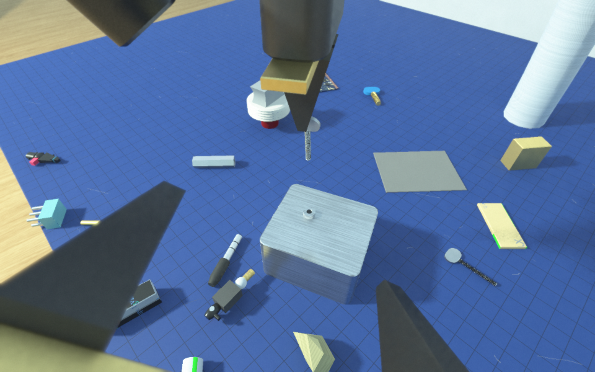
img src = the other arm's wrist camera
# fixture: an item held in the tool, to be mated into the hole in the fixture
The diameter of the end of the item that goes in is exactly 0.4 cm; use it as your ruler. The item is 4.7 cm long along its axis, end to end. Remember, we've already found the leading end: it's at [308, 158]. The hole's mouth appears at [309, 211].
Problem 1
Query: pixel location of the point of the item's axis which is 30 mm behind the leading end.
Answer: [307, 133]
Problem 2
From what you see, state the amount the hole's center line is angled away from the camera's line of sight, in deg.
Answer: 40°
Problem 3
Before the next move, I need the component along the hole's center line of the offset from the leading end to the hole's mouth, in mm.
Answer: 56 mm
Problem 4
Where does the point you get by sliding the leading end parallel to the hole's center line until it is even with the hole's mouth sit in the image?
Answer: [306, 207]
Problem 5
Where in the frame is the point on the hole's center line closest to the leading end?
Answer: [311, 162]
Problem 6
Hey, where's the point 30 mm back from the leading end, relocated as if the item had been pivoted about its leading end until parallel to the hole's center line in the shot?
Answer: [309, 124]
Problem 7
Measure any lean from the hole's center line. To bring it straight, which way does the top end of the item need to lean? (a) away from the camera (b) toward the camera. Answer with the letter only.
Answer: a
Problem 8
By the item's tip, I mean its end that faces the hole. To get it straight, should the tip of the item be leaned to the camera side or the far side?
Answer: Lean it 16° to the camera side.
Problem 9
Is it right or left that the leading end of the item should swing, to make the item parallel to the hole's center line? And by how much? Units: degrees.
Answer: Left, 2°
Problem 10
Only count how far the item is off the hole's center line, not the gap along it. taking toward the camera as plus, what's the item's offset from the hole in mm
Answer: -4 mm
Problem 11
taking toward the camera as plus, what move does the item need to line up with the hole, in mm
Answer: +4 mm
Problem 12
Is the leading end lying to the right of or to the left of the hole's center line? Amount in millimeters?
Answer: Left, 3 mm
